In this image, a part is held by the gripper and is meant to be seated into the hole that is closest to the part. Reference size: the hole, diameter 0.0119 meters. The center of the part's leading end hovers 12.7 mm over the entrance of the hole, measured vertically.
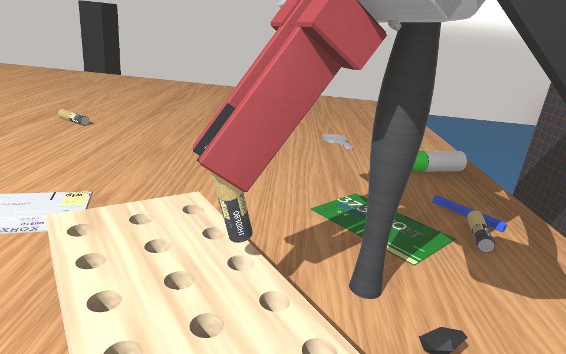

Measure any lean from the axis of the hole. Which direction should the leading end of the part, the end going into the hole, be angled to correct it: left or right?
left
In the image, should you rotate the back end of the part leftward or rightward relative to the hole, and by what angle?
Rightward, 14.3°
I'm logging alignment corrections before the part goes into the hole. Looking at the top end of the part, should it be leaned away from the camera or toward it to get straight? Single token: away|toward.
away
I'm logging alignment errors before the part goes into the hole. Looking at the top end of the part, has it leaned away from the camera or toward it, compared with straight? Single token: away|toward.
toward
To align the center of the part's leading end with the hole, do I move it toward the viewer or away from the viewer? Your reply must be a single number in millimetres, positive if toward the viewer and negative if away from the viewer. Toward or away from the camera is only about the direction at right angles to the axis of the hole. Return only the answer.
+2.1
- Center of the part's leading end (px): [241, 235]
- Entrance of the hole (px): [240, 262]
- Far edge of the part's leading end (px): [241, 227]
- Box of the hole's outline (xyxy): [227, 255, 254, 270]
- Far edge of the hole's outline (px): [241, 255]
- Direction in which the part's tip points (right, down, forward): [0.15, 0.85, 0.51]
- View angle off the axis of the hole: 55.6 deg
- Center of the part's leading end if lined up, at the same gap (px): [242, 237]
